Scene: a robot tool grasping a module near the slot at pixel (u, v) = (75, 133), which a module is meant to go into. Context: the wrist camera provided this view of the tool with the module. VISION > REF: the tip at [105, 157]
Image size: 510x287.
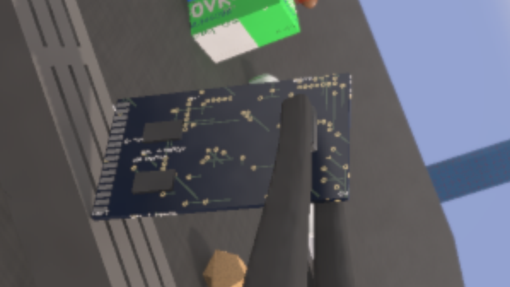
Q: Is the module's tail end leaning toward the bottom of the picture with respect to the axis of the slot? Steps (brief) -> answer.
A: Tip at [105, 157]
50 mm back along its center line: [301, 138]
If it were straight, that would be at [291, 91]
The difference has a component of 47.0 px toward the bottom of the picture
At about 4.28 px/mm, that's 47.0 / 4.28 = 11.0 mm
Its tail end leans asin(11.0 / 50) = 13° that way, so its tip points toward the top of the picture
So: Yes

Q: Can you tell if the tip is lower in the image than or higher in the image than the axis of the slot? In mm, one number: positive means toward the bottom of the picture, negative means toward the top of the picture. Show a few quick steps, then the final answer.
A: Tip at [105, 157], slot at [75, 133]
Gap along the axis ≈ 3.3 mm
Pushed straight in, it lands at [93, 161]
Its miss has a component of 32.8 px toward the bottom of the picture
Scale that way ≈ 4.08 px/mm
Offset = 32.8 / 4.08 = 8.0 mm
So: 8.0

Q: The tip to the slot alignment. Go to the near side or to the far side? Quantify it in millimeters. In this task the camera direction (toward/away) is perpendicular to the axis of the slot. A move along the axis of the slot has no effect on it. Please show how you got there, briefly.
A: Tip at [105, 157], slot at [75, 133]
Gap along the axis ≈ 3.3 mm
Pushed straight in, it lands at [93, 161]
Its miss has a component of 7.3 px to the far side
Scale that way ≈ 1.99 px/mm
Offset = 7.3 / 1.99 = 3.7 mm
So: 3.7 mm to the near side

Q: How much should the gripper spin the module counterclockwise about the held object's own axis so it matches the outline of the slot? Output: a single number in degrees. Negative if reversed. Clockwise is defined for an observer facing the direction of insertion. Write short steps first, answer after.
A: Across its tip, its midline runs from [91, 219] to [118, 101]
Matched to the slot, that would run from [114, 225] to [96, 88]
So it's rolled about 40° clockwise
So: 40

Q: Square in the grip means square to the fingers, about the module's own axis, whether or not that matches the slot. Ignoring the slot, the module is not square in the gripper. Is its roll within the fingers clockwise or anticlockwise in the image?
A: Anticlockwise

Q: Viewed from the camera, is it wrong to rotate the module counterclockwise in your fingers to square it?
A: Yes

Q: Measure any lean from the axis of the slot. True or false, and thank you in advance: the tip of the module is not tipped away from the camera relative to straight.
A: False

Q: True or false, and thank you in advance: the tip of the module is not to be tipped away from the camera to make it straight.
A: True
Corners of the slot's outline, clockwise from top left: [50, 66], [54, 65], [101, 199], [97, 200]
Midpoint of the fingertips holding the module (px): [312, 130]
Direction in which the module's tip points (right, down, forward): [-0.97, 0.11, 0.21]
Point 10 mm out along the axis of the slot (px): [111, 120]
